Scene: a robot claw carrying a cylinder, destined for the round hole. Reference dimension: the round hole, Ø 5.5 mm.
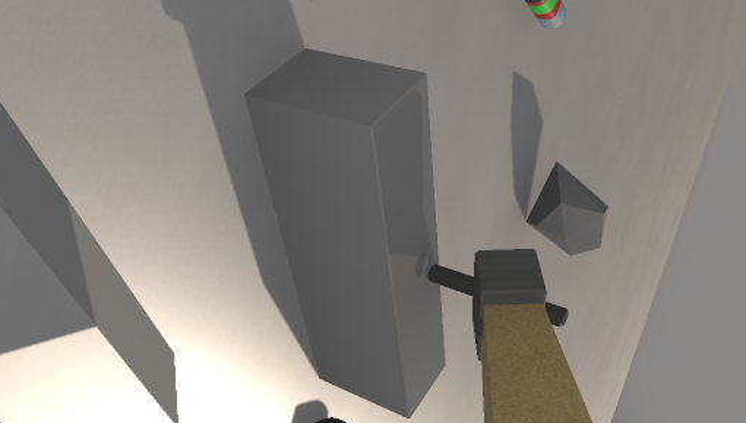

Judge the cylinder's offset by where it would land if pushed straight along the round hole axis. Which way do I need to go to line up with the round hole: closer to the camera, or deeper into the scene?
Closer to the camera.
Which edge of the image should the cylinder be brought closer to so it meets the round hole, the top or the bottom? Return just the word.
top
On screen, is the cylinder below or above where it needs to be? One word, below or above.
below
